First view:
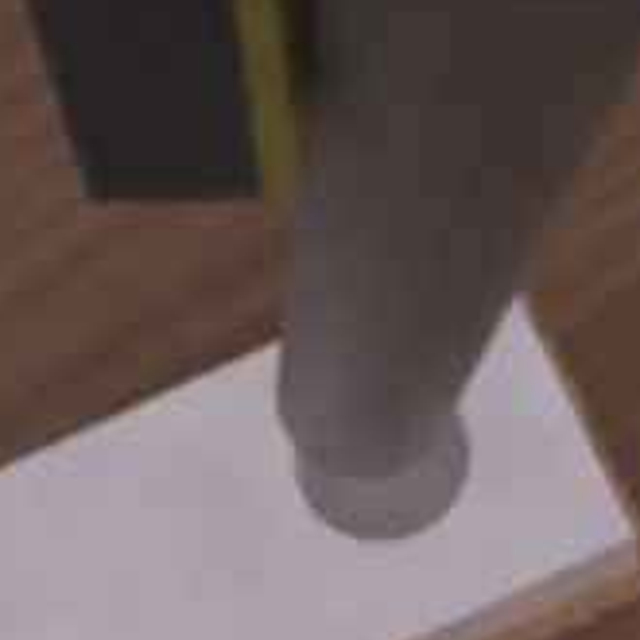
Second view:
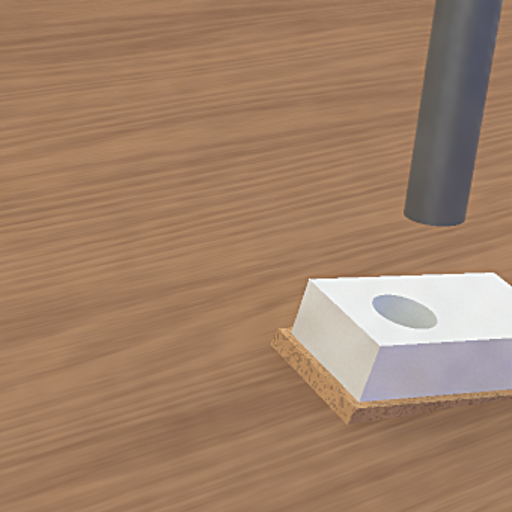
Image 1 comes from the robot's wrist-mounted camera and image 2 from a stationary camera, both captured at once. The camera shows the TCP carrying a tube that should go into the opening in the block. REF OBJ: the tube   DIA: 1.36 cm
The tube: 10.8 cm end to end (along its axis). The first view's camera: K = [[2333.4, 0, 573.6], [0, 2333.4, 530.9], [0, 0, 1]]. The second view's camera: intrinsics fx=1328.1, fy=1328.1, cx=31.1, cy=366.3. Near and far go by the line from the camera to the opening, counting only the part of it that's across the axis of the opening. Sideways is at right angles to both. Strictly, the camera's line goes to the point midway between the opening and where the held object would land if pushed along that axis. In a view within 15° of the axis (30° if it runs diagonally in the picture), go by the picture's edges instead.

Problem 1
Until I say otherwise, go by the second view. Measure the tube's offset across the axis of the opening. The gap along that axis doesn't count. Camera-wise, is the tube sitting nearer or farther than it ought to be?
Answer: farther

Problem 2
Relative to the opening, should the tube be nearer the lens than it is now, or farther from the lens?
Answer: Nearer

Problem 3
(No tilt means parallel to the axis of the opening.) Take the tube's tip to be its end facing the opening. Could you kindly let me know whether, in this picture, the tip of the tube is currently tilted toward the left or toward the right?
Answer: The tip is tilted toward the right.

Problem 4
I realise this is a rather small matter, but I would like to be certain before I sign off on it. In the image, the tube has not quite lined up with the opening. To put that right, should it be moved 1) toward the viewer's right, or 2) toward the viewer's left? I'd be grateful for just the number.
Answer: 1
